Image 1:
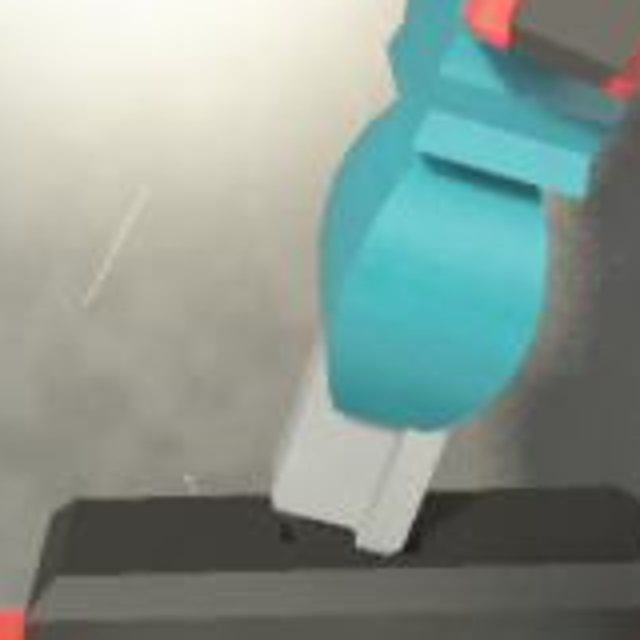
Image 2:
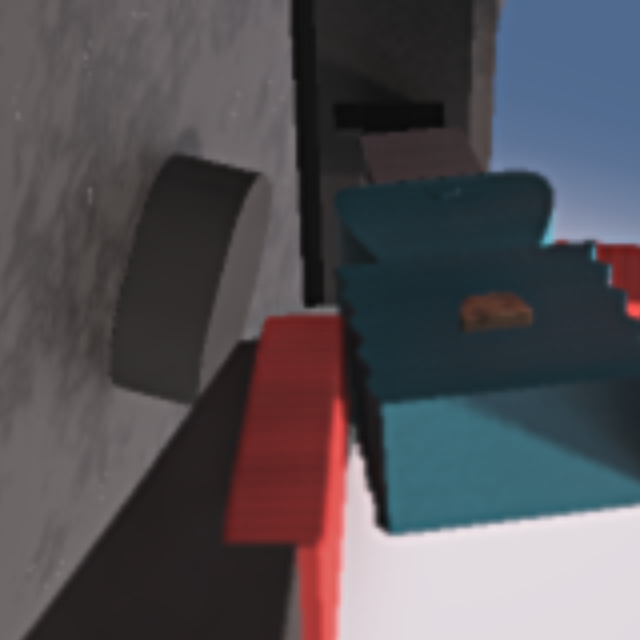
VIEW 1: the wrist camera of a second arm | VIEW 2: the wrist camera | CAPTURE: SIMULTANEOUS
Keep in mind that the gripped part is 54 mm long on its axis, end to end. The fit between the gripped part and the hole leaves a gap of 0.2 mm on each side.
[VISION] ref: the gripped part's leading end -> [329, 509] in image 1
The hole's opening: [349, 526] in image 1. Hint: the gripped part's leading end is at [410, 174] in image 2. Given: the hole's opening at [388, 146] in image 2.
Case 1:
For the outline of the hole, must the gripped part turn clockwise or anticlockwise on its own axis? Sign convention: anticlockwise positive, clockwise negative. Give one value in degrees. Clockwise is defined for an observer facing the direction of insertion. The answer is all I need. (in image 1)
-2
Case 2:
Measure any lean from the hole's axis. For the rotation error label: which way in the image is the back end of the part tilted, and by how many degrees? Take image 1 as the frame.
Right, 19°
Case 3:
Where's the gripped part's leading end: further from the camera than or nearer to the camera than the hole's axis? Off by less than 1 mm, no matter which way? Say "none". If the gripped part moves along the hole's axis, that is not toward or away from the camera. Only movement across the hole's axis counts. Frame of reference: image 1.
Nearer
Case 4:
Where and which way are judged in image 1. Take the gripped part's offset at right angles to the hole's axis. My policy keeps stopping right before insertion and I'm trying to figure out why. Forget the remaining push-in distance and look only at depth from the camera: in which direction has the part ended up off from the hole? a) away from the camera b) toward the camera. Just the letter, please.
b
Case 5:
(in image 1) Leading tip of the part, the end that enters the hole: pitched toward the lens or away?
Away
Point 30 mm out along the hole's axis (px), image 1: [347, 135]
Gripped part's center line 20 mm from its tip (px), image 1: [418, 274]
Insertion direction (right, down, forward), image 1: [0.02, 0.92, 0.38]
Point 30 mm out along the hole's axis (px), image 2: [391, 370]
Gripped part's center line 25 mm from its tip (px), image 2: [454, 282]
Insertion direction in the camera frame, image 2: [-0.01, -0.66, 0.75]
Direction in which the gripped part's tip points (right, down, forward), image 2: [-0.14, -0.38, 0.91]
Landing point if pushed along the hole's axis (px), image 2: [409, 159]
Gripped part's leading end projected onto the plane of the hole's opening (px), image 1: [329, 537]
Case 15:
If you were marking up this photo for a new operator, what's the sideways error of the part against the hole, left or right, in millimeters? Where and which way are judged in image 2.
Right, 2.1 mm
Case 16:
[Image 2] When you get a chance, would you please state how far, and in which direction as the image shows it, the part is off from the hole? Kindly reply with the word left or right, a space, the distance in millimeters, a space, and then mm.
right 2.1 mm
